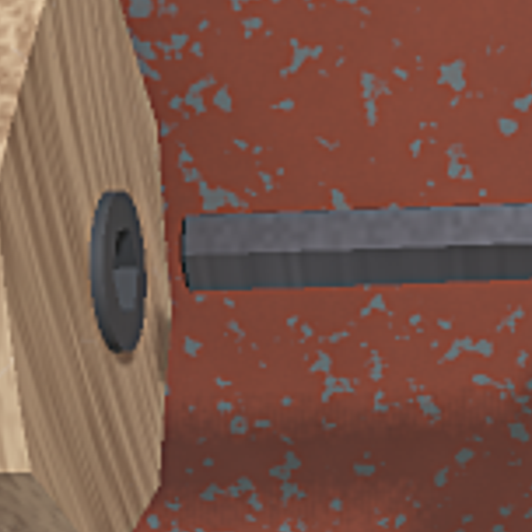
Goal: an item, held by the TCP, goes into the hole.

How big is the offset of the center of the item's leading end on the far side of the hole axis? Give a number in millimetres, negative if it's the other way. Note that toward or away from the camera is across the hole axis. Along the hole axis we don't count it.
0
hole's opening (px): [125, 271]
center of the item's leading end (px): [187, 252]
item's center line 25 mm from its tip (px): [473, 242]
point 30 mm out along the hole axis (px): [464, 257]
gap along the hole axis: 6 mm
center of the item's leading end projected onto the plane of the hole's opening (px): [123, 254]
